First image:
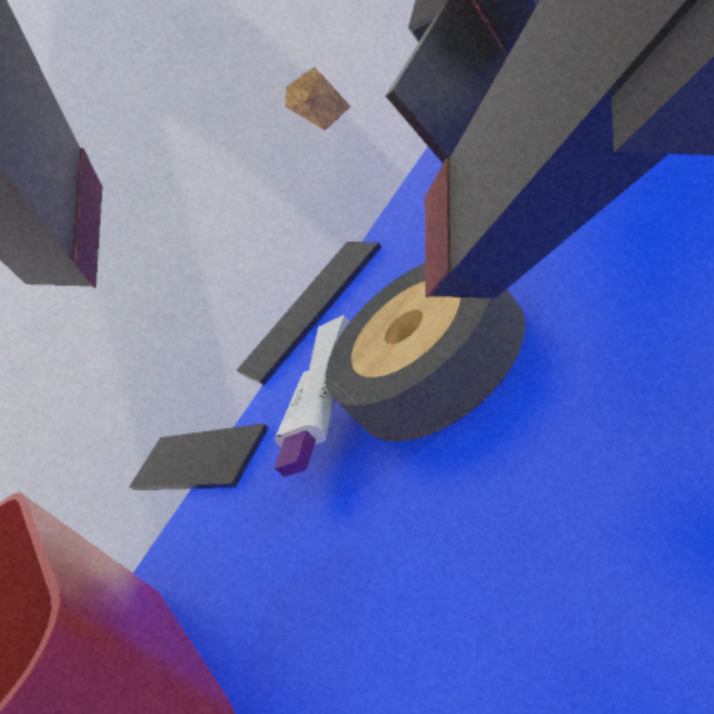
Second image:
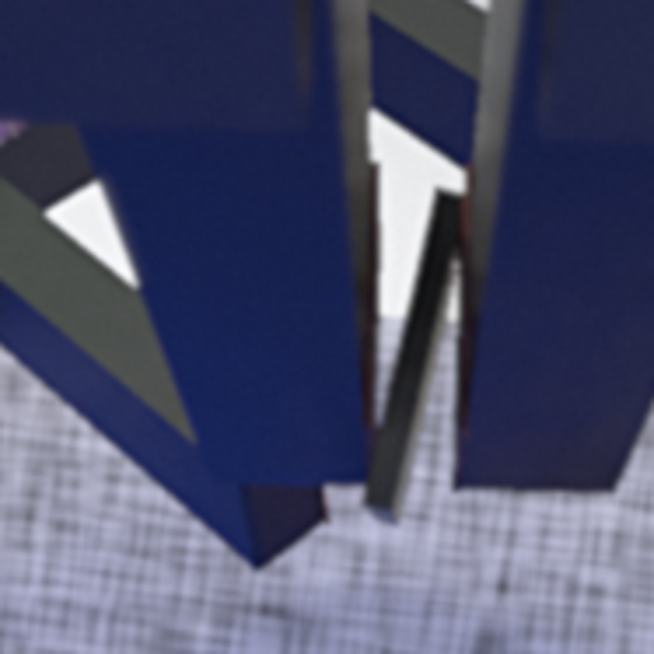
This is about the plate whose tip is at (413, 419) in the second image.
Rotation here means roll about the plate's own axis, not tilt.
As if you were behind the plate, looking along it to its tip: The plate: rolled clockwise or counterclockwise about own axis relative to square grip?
clockwise
